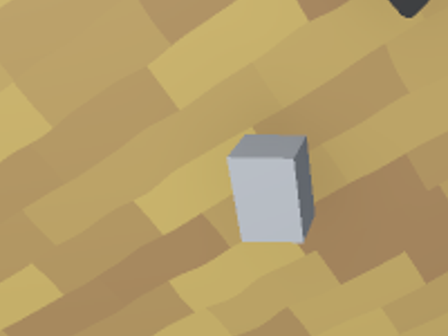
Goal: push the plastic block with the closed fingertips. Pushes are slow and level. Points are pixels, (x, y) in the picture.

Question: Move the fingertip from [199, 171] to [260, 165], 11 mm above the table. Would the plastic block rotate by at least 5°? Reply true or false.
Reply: true

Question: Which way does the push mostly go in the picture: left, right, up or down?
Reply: right
